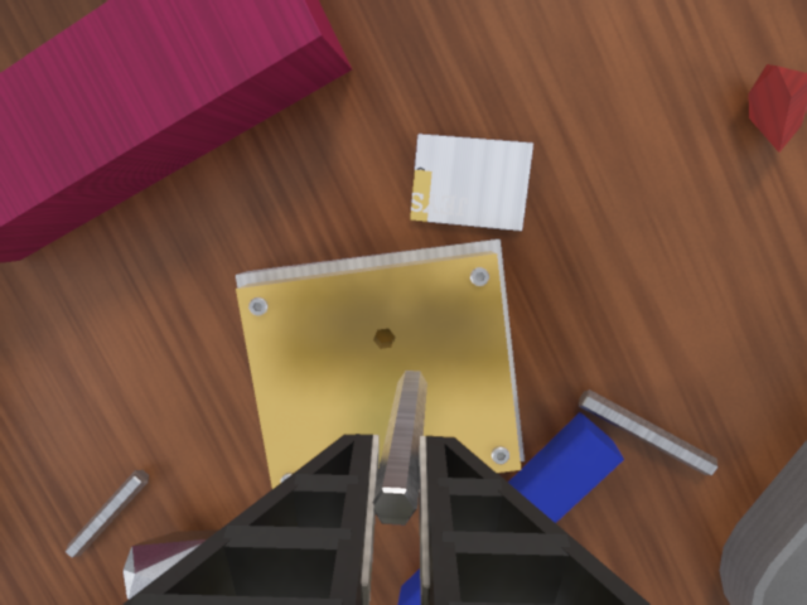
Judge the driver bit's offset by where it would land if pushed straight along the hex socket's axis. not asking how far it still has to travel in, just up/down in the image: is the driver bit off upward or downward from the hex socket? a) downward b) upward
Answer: b
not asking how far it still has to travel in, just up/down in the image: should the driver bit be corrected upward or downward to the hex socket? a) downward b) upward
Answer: a
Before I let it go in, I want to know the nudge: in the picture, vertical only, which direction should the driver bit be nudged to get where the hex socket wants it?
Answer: Down
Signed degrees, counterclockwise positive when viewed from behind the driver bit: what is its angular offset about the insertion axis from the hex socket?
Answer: -9
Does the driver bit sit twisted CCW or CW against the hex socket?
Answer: It sits twisted 9° CW.
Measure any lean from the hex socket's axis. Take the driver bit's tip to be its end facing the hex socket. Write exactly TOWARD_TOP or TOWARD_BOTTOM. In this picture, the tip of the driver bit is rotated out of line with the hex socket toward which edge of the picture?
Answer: TOWARD_TOP
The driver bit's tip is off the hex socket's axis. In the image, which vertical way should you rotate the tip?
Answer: Down
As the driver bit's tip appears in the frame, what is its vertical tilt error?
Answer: Tip tilted up
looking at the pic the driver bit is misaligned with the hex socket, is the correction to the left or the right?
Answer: to the left
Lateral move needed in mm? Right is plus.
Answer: -7 mm
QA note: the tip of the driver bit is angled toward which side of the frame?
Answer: Right
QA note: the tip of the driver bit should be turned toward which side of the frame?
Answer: Left
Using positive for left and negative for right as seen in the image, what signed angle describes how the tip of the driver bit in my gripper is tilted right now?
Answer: -4°
